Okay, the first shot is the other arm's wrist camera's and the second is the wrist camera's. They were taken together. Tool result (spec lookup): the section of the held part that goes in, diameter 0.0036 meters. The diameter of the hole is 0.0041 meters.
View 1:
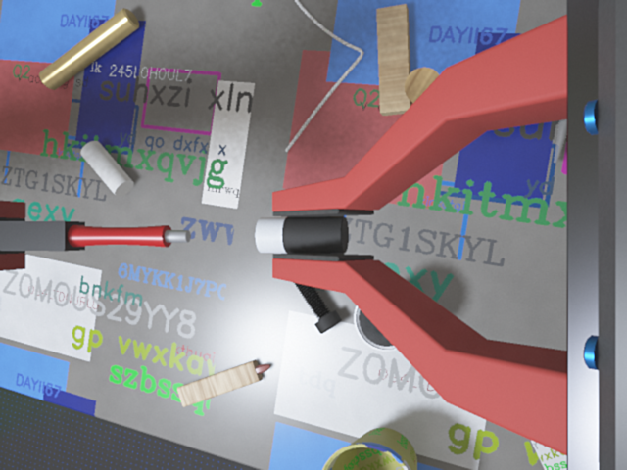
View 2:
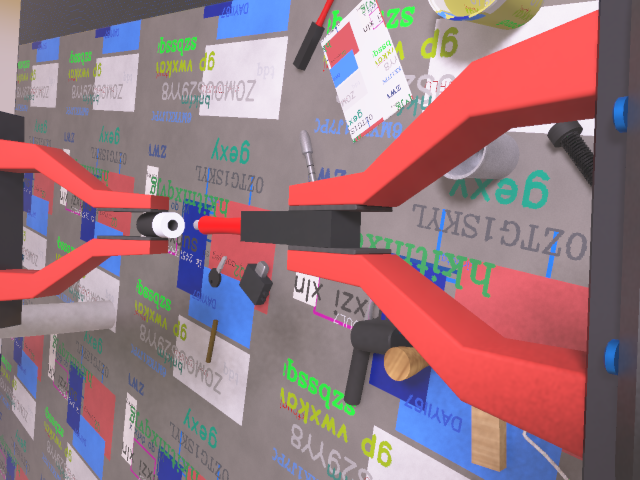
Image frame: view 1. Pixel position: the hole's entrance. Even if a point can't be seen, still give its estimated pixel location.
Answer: [261, 235]

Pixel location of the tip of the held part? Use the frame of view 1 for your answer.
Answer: [188, 236]

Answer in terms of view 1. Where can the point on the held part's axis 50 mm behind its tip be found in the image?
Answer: [41, 235]

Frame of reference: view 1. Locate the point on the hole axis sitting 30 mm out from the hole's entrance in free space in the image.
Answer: [166, 235]

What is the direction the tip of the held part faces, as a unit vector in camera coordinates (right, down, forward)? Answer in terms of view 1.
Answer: [0.97, 0.00, -0.24]

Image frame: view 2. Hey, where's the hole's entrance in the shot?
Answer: [172, 225]

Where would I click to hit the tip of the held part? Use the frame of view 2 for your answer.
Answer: [197, 224]

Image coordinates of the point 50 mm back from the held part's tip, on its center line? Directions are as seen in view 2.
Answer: [277, 227]

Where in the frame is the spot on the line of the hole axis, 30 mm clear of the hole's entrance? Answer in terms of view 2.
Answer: [211, 226]

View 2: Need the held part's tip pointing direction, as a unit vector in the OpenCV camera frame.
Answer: [-0.62, -0.04, 0.78]

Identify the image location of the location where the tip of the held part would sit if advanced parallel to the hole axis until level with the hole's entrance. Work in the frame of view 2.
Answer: [170, 224]

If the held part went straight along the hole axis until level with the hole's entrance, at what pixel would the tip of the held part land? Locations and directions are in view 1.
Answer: [260, 236]

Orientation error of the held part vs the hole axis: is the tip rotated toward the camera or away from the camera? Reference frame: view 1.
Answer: Away

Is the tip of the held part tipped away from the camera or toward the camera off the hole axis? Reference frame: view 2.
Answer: Away

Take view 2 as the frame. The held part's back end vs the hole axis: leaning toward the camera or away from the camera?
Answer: Toward
